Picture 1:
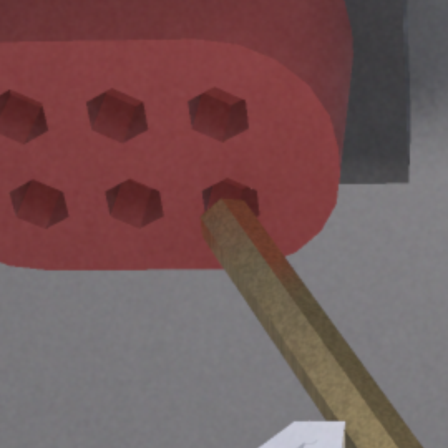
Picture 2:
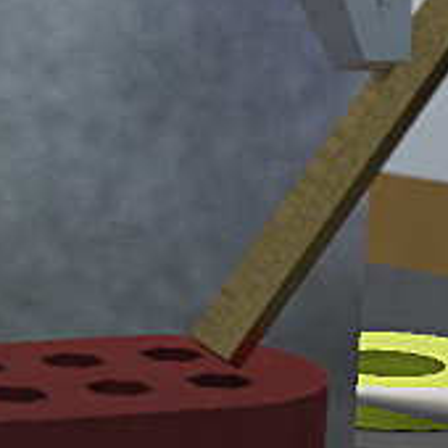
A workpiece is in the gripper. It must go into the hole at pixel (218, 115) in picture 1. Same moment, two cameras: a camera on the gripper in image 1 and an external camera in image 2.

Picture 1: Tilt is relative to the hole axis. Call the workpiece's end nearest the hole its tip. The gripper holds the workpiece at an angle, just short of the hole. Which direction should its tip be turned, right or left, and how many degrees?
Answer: Right, 33 degrees
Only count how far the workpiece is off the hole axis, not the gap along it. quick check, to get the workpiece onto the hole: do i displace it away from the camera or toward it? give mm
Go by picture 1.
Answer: toward the camera, 9.8 mm
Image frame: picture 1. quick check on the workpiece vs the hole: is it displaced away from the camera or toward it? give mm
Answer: away from the camera, 9.8 mm
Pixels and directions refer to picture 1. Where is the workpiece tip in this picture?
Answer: [221, 216]
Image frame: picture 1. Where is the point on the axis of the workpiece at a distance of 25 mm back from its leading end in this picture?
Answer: [349, 399]
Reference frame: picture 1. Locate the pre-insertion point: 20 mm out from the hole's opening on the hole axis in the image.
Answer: [183, 254]
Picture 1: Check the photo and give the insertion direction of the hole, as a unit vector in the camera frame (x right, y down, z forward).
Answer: [0.05, -0.60, 0.80]
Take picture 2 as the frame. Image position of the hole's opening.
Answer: [171, 354]
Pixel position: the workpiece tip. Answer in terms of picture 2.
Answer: [214, 353]
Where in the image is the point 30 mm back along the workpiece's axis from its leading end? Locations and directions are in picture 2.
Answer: [416, 64]
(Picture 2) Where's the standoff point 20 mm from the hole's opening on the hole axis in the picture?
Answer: [180, 134]
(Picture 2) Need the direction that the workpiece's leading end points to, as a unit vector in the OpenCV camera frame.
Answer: [-0.56, 0.82, 0.14]
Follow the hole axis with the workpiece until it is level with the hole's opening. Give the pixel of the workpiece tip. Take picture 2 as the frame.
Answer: [213, 380]
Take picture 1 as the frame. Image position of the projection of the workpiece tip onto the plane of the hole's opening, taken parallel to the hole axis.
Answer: [225, 201]
